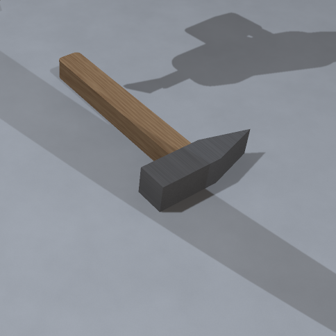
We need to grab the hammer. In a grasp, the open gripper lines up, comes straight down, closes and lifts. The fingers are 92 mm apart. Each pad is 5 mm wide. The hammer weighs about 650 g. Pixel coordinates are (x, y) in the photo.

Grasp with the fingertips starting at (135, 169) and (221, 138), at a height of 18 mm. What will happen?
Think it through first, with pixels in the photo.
Way in: clear.
The fingers overlap it by 5 mm from their tips.
Width at the pads: 26 mm
Once gripped, the pads press on it about 5° from head-on.
Weight: about 650 g
Center of mass: (183, 162), 9 mm horizontally from the middle of where it's gripped
The pads can hold that.
Answer: It's held firmly, and lifts cleanly.
